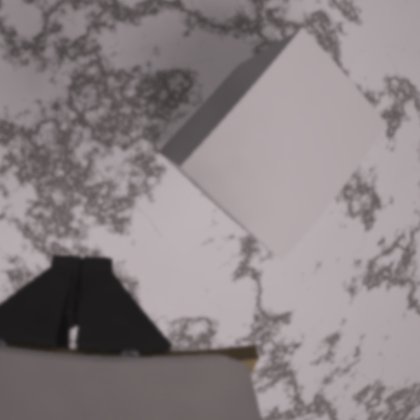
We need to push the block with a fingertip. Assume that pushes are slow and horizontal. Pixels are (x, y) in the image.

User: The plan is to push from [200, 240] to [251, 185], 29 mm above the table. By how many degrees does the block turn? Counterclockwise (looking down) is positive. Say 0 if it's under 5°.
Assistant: 25
